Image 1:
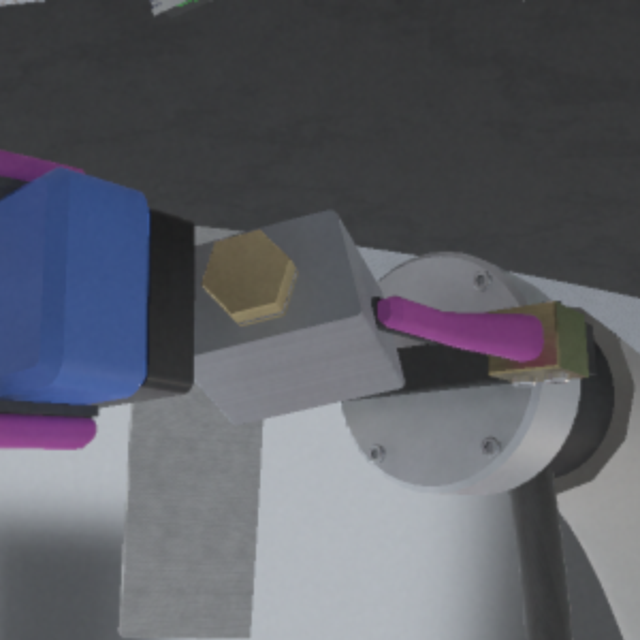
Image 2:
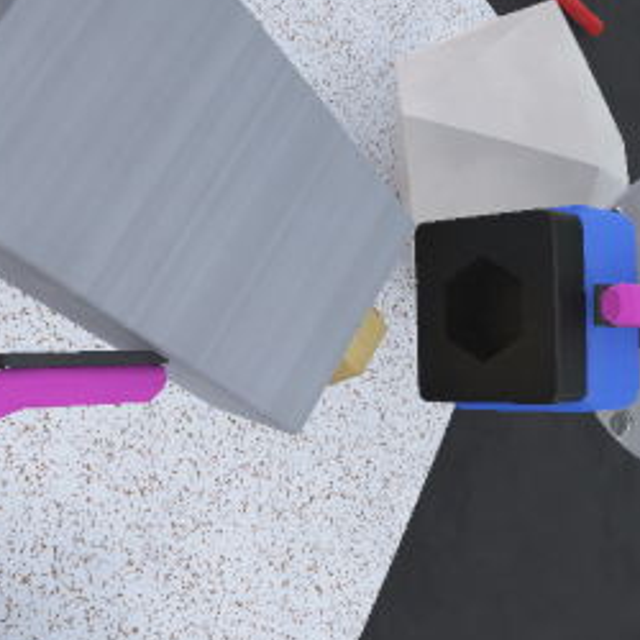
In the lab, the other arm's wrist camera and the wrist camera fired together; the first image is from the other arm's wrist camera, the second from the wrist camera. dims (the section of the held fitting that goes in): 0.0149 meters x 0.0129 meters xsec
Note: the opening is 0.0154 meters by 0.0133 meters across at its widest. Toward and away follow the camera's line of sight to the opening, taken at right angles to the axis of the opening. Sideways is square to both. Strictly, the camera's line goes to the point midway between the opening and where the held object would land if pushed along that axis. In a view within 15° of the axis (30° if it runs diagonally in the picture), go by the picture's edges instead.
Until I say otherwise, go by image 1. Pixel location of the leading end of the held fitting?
(245, 271)

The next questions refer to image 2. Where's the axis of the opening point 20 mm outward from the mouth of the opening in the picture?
(394, 304)

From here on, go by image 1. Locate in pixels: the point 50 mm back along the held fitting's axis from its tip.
(295, 341)

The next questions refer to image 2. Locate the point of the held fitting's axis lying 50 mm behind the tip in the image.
(74, 109)

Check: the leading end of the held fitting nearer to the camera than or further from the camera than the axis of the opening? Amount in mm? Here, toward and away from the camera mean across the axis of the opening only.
further, 10 mm

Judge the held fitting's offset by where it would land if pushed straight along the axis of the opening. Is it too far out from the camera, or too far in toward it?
Too far out from the camera, 10 mm.

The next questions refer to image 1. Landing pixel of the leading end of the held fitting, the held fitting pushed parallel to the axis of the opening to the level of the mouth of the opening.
(156, 244)

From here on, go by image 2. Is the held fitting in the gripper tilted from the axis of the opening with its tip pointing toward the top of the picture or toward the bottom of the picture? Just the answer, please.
down

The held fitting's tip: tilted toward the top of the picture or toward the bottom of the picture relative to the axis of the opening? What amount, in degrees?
down, 31 degrees

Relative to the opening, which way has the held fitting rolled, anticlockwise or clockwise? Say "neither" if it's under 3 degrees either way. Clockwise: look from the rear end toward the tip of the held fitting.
clockwise

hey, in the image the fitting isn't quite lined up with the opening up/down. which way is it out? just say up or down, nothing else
down

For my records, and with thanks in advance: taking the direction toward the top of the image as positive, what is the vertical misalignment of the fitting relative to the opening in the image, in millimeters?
-5 mm

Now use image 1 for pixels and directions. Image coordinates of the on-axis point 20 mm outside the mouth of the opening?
(231, 341)

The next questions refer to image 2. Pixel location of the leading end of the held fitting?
(343, 344)

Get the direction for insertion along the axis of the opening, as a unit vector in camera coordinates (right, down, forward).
[0.77, -0.05, 0.64]

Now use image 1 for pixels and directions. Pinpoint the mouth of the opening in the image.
(133, 319)

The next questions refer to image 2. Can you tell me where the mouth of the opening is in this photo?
(482, 308)

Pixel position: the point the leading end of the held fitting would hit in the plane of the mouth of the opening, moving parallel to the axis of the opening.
(425, 344)
